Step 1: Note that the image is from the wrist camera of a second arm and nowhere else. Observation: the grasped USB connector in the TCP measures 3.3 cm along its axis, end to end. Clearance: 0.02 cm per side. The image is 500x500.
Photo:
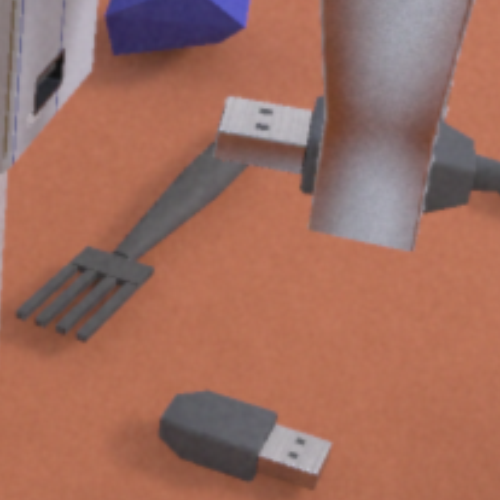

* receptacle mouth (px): (49, 81)
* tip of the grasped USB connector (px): (219, 126)
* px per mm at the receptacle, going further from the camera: 1.9
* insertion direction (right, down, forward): [-0.91, -0.19, 0.37]
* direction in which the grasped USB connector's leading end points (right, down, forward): [-0.95, -0.19, 0.27]
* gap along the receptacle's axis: 24.1 mm
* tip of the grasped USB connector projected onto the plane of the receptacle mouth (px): (55, 94)
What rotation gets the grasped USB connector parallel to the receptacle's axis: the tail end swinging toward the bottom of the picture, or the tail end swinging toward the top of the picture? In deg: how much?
0 degrees
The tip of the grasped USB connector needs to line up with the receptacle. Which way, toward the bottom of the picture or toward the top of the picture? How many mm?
up, 1.7 mm
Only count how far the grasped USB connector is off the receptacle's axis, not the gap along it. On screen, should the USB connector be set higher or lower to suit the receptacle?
higher
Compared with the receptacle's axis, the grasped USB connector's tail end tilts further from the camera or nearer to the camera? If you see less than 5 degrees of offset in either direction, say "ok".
further
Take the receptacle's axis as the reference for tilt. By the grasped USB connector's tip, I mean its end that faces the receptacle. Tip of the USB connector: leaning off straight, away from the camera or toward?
Toward
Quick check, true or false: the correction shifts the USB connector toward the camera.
True
